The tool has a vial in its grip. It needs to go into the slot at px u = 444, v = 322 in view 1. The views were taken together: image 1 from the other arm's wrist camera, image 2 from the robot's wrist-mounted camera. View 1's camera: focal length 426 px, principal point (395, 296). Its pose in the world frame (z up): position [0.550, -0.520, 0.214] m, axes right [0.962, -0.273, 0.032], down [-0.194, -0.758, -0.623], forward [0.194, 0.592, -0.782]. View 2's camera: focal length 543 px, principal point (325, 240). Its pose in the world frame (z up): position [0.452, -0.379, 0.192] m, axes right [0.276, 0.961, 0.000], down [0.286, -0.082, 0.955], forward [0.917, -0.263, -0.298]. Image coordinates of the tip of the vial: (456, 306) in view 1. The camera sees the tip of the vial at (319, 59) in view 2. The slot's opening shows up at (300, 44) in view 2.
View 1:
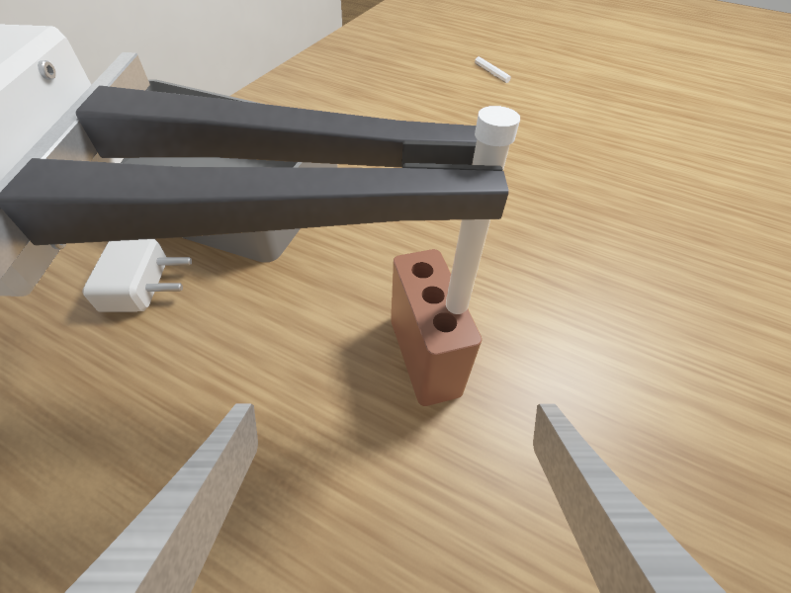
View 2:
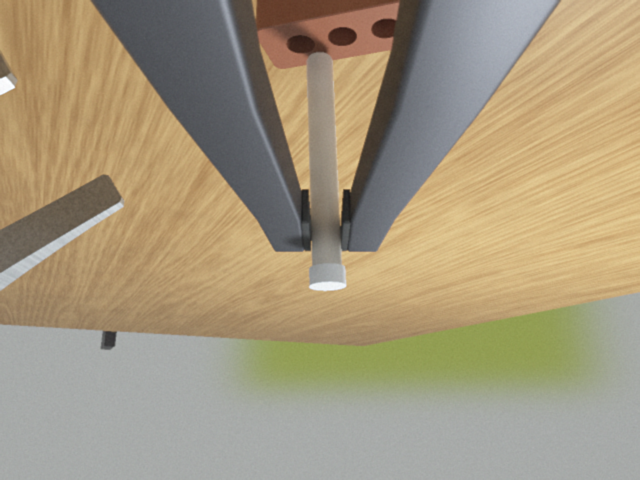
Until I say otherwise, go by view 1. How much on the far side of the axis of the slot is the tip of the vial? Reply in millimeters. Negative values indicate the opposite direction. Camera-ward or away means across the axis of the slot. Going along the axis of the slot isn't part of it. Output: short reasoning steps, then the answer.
View 1: tip at (456, 306), slot at (444, 322)
View 2: tip at (319, 59), slot at (300, 44)
Let g be the gap along the axis, d the offset away from view 1's camera, and s the offset to the right in view 1
s ≈ 3.1 mm
In view 1 it looks 7.5 mm out along the axis: 0.59 g + 0.81 d - 0.01 s = 7.5
In view 2 it looks 6.7 mm across the axis (right is positive): 0.98 d - 0.2 s = 6.7
Solving: g = 2.5 mm, d = 7.5 mm
So: 7.5
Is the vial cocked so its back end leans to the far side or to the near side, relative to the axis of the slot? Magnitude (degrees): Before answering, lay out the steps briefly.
If it were straight, the vial would be seen about 38° from end-on
It's seen about 40° from end-on
Its back end leans 40 - 38 = 2° to the far side, so its tip points to the near side
So: Far side, 2°
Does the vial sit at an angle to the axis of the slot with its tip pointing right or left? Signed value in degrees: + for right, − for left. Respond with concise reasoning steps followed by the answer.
Tip at (456, 306)
50 mm back along its center line: (478, 208)
If it were straight, that would be at (478, 211)
The difference has a component of 1.2 px left
At about 3.14 px/mm, that's 1.2 / 3.14 = 0.4 mm
Its back end leans asin(0.4 / 50) = 0° that way
So: 0
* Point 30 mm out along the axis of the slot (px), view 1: (455, 273)
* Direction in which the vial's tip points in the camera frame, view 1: [-0.03, 0.65, 0.76]
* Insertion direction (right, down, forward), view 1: [-0.03, 0.62, 0.78]
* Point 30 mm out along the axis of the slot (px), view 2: (299, 122)
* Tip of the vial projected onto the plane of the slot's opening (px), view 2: (319, 53)
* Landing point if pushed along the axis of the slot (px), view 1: (455, 310)
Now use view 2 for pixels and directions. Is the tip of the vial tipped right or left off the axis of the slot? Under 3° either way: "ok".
ok
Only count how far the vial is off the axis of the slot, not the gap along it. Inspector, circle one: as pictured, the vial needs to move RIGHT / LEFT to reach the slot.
Left
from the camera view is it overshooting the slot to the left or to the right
to the right
